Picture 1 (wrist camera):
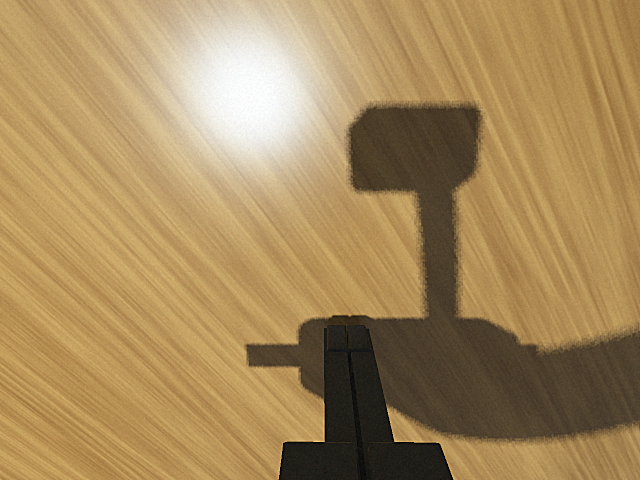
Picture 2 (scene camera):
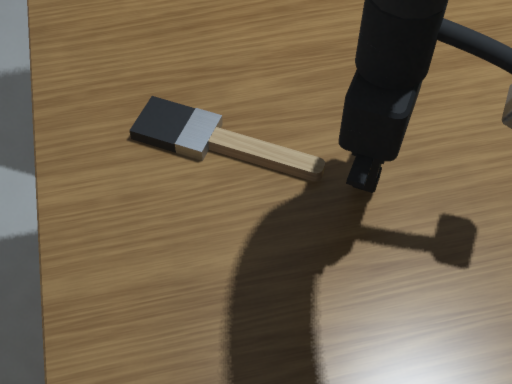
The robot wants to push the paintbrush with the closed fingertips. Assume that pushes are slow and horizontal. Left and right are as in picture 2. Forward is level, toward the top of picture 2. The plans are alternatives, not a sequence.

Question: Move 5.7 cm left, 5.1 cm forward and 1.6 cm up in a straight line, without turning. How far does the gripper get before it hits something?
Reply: All the way

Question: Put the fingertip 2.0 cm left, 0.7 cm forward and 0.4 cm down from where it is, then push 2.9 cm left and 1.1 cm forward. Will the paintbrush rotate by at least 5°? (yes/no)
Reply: no

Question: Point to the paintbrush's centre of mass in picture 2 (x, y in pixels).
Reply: (211, 137)

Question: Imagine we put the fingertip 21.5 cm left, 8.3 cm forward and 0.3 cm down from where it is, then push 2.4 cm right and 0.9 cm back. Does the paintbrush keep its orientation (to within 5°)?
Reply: Yes

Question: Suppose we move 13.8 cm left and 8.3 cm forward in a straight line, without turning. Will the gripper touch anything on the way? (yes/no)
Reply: yes

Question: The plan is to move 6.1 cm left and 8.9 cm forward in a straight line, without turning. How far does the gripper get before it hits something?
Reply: All the way

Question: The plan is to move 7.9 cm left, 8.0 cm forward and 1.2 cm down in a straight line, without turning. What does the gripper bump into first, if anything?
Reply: The paintbrush

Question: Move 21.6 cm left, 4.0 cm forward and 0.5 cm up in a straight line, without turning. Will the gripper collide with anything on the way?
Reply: Yes
